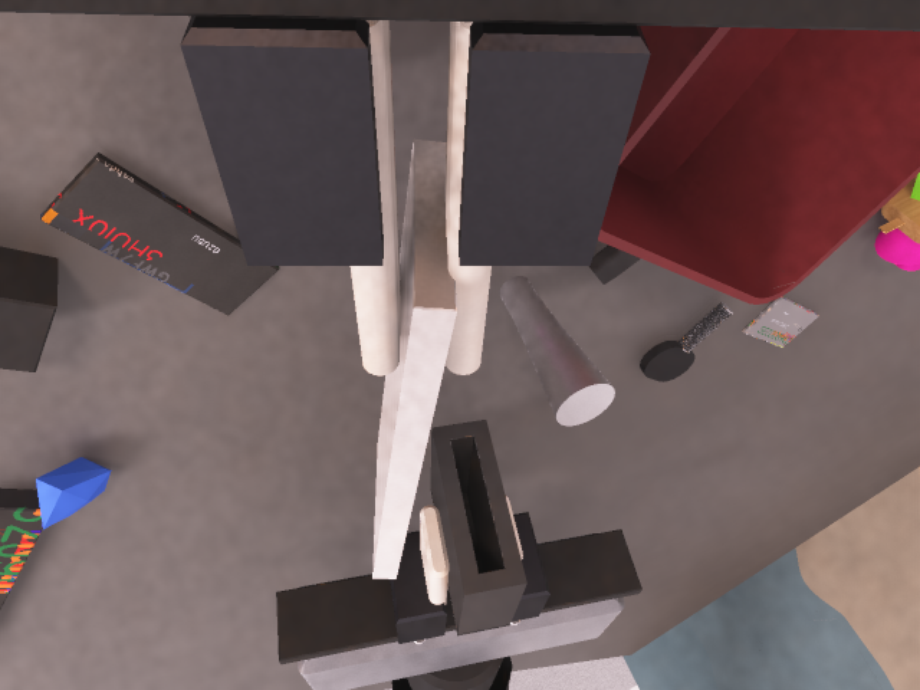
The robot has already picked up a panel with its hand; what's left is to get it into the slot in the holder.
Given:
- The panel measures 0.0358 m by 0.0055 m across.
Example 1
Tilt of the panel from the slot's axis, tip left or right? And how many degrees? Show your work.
Tip at (386,507)
50 mm back along its center line: (404,393)
If it were straight, that would be at (374,404)
The difference has a component of 29.0 px right
At about 5.25 px/mm, that's 29.0 / 5.25 = 5.5 mm
Its back end leans asin(5.5 / 50) = 6° that way, so its tip points left
Answer: Left, 6°
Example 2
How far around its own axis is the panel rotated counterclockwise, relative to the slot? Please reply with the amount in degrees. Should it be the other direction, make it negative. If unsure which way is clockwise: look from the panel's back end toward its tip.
-9
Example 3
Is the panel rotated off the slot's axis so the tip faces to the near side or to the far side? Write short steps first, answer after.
Tip at (386,507)
50 mm back along its center line: (404,393)
If it were straight, that would be at (374,404)
The difference has a component of 11.9 px to the far side
At about 4.5 px/mm, that's 11.9 / 4.5 = 2.6 mm
Its back end leans asin(2.6 / 50) = 3° that way, so its tip points to the near side
Answer: Near side
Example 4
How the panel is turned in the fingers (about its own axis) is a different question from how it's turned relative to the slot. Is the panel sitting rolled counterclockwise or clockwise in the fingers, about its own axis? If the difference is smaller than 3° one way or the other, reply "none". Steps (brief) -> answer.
Across its tip, its midline runs from (375,507) to (397,507)
Square in the fingers, that would run from (375,507) to (397,507)
So it's rolled about 0°
Answer: none
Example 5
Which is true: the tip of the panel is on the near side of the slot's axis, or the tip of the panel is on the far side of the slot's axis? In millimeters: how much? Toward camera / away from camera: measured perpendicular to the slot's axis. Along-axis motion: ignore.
Near side, 3.9 mm
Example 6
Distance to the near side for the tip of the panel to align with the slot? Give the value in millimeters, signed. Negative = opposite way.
-3.9
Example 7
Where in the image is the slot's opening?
(476,500)
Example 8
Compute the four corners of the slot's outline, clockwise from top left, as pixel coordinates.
(450,439), (473,435), (504,568), (478,573)
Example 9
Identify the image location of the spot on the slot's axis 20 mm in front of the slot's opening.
(481,466)
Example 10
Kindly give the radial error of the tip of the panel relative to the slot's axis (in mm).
23.1 mm
